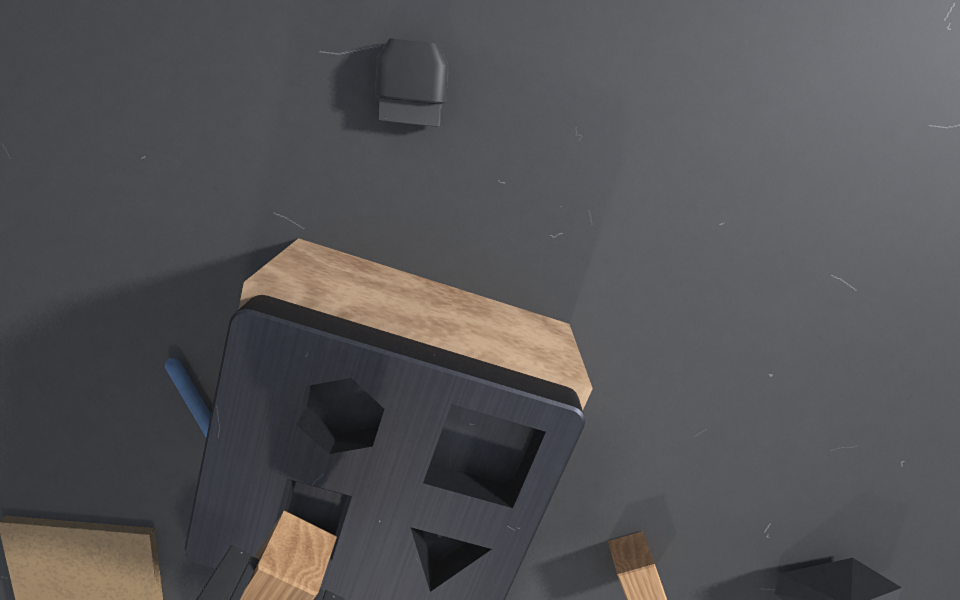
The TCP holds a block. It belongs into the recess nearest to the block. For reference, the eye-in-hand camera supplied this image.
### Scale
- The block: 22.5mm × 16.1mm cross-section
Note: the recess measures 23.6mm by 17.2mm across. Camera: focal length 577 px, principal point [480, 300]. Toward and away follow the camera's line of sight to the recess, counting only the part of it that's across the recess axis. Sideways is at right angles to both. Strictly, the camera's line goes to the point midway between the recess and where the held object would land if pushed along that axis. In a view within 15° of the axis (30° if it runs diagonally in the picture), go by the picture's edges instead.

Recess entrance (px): [310, 520]
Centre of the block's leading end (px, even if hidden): [292, 549]
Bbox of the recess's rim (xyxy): [274, 483, 346, 556]
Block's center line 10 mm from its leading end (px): [280, 577]
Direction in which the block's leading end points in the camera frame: [0.01, -0.34, 0.94]
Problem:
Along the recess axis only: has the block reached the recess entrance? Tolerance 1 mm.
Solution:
No
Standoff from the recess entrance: 16.0 mm
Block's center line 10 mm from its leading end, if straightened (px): [280, 577]
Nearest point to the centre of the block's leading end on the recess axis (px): [293, 560]
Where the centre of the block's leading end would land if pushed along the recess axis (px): [309, 510]
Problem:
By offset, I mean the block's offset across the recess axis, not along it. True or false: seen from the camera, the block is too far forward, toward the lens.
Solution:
True
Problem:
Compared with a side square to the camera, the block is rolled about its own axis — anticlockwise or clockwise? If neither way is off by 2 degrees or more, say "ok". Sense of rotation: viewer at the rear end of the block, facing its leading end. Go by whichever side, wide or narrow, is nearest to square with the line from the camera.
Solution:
Clockwise
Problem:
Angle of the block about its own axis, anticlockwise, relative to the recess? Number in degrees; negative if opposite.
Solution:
-15
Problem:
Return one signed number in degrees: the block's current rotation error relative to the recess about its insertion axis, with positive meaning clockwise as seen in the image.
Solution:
15
